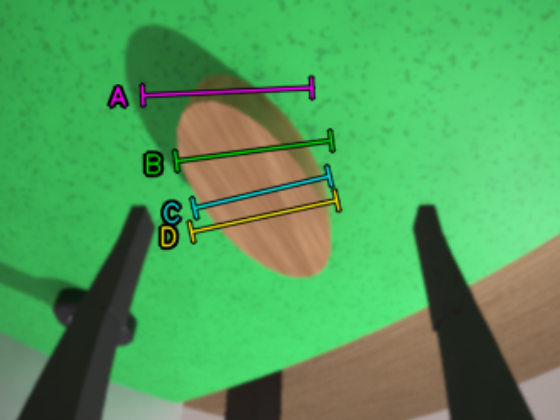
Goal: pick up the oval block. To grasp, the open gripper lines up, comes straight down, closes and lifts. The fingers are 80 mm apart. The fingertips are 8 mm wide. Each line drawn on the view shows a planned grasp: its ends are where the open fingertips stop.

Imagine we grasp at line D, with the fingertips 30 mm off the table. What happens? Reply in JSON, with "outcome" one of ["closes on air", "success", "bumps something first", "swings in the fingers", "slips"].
{"outcome": "closes on air"}
